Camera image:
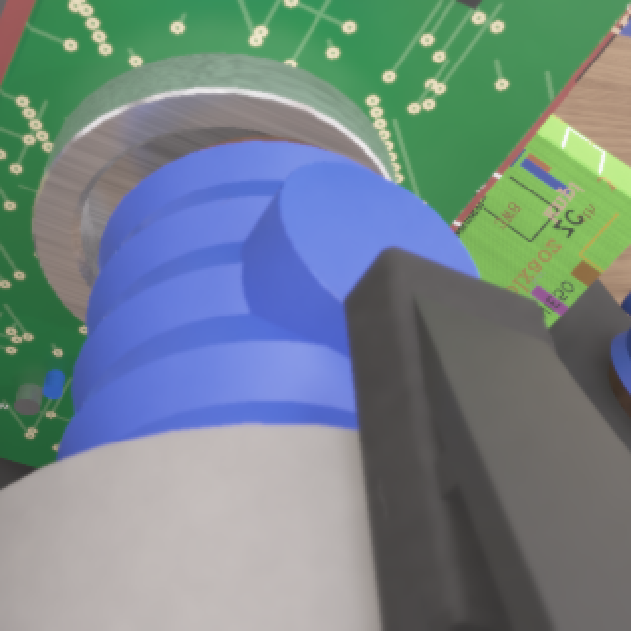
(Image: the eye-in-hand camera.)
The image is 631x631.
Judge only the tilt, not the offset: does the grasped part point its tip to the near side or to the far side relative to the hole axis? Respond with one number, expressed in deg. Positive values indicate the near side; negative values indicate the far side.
0

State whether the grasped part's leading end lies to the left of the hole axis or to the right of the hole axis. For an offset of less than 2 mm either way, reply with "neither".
Right

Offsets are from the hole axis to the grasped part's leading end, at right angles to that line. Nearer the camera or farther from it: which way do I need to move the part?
Farther from it.

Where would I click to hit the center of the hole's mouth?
x=218, y=246

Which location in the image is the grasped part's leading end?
x=262, y=232

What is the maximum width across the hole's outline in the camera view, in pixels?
276 px

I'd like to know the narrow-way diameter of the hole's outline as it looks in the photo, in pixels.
206 px

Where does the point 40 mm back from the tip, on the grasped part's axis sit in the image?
x=266, y=547

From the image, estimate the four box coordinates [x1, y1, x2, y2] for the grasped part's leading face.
[143, 136, 380, 315]

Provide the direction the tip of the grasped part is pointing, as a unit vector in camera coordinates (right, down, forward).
[0.00, -0.55, 0.84]

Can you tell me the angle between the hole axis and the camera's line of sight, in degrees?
43°

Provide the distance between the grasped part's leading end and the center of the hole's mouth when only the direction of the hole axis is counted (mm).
0.1 mm
